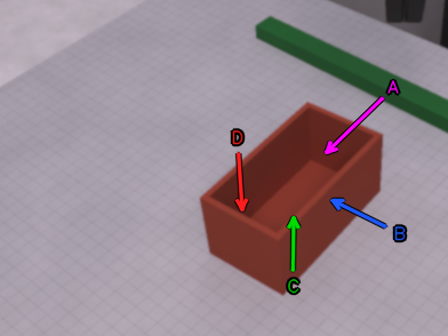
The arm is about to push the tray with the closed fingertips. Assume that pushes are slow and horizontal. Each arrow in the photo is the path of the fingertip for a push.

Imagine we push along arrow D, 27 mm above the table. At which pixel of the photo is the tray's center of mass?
[296, 199]

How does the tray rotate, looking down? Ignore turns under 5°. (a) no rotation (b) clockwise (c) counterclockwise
c
